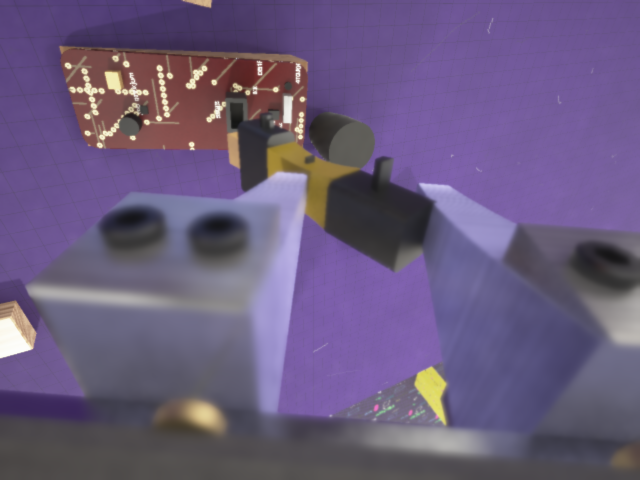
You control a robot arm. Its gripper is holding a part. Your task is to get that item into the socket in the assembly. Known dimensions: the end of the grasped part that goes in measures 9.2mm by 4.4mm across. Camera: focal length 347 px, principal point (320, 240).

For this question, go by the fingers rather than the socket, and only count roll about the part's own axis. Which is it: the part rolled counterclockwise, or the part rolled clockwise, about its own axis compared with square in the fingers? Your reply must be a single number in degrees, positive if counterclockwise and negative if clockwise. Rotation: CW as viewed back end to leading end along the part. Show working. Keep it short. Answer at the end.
Across its leading end, its midline runs from (233, 132) to (235, 160)
Square in the fingers, that would run from (233, 132) to (235, 160)
So it's rolled about 0°
=> 0
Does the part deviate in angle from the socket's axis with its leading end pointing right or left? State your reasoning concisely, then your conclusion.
Leading end at (234, 147)
50 mm back along its center line: (360, 209)
If it were straight, that would be at (235, 237)
The difference has a component of 130.1 px right
At about 4.75 px/mm, that's 130.1 / 4.75 = 27.4 mm
Its back end leans asin(27.4 / 50) = 33° that way, so its leading end points left
=> left
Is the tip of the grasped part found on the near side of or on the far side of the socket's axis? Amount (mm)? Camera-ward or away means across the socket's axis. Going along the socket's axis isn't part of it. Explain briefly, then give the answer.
Leading end at (234, 147), socket at (237, 116)
Gap along the axis ≈ 31.0 mm
Pushed straight in, it lands at (233, 118)
Its miss has a component of 2.9 px to the far side
Scale that way ≈ 2.71 px/mm
Offset = 2.9 / 2.71 = 1.1 mm
=> far side, 1.1 mm
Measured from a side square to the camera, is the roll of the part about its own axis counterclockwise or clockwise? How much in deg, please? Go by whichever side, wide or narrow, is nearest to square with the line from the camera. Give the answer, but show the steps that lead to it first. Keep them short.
Across its leading end, its midline runs from (233, 132) to (235, 160)
Square to the camera, that would run from (240, 133) to (228, 160)
So it's rolled about 33° counterclockwise
=> counterclockwise, 33°
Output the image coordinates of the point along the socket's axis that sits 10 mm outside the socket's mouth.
(237, 123)
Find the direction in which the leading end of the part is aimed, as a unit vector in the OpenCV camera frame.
[-0.71, -0.43, 0.56]
